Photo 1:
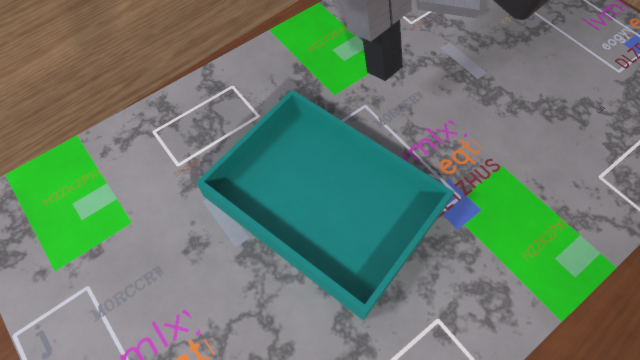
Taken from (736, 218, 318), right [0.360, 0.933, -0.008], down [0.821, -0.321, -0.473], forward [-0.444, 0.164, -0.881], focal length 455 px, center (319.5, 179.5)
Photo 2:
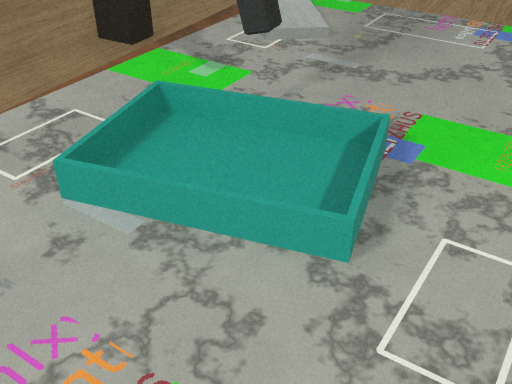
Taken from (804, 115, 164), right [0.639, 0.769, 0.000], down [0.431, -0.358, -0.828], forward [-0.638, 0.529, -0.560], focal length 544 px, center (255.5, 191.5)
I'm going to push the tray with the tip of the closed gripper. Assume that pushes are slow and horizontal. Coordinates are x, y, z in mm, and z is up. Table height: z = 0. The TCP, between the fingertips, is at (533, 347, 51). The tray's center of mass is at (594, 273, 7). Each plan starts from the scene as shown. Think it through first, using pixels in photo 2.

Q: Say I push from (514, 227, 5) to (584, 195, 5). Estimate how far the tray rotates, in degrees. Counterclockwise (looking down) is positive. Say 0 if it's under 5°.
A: Center of mass: (234, 161)
Path: (94, 136) to (97, 207)
Looking along the push, its line passes 75 mm right of the center of mass.
Pushing on the right turns it counterclockwise.
Answer: 25

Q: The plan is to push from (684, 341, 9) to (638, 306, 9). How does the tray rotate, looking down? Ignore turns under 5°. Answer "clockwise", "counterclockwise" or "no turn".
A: Center of mass: (234, 161)
Path: (443, 182) to (331, 169)
The line of the push goes through the center of mass.
That leaves almost no lever to turn it.
Answer: no turn

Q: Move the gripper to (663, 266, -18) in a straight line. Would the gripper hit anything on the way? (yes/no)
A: Path of the gripper's tip: (263, 30) to (308, 264)
Height above the table: 51 mm to -18 mm
After 64 mm, a finger hits the tray at (272, 99).
Answer: yes

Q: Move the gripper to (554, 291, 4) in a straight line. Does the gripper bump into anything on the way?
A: Path of the gripper's tip: (263, 30) to (218, 131)
Height above the table: 51 mm to 4 mm
After 43 mm, a finger hits the tray at (221, 90).
Answer: Yes.

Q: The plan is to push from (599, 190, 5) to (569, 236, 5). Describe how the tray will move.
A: Center of mass: (234, 161)
Path: (103, 225) to (153, 168)
Looking along the push, its line passes 42 mm left of the center of mass.
Pushing on the left turns it clockwise.
Answer: It slides, and turns clockwise by about 25° (seen from above).

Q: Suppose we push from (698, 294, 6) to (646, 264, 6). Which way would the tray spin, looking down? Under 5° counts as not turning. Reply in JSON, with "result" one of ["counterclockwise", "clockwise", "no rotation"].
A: Center of mass: (234, 161)
Path: (408, 237) to (283, 211)
Looking along the push, its line passes 35 mm left of the center of mass.
Pushing on the left turns it clockwise.
Answer: {"result": "clockwise"}
